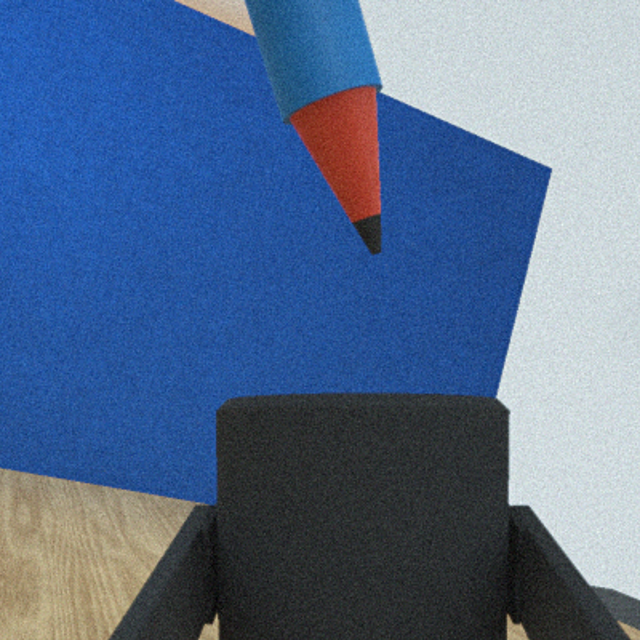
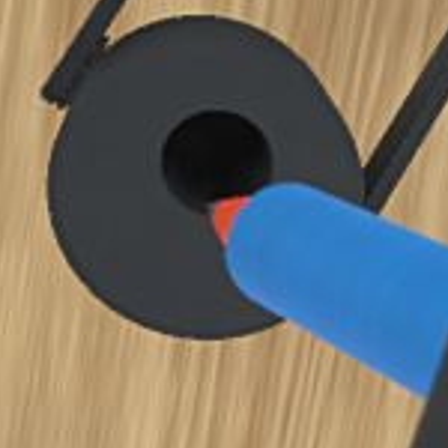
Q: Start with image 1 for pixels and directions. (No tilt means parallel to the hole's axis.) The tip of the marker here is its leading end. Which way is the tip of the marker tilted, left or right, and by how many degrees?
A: Right, 17 degrees
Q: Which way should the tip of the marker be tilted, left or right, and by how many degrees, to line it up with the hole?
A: Left, 17 degrees
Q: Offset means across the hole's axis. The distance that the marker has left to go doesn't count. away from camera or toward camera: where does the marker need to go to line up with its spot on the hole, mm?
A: toward camera, 2.2 mm
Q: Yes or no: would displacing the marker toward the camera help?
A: Yes
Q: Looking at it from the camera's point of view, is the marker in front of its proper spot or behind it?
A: behind
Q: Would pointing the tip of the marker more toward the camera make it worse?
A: No
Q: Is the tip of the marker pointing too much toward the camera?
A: No
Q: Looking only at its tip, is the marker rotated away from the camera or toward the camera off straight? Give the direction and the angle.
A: Away from the camera, 13°
